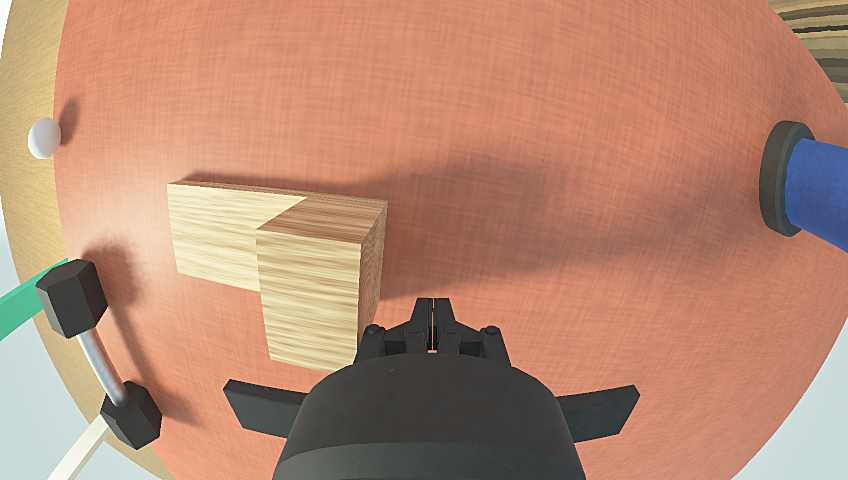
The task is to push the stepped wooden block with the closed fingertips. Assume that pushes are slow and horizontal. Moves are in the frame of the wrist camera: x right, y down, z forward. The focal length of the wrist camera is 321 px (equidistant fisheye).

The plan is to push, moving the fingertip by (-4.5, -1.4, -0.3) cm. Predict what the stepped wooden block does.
It slides along with almost no turn.
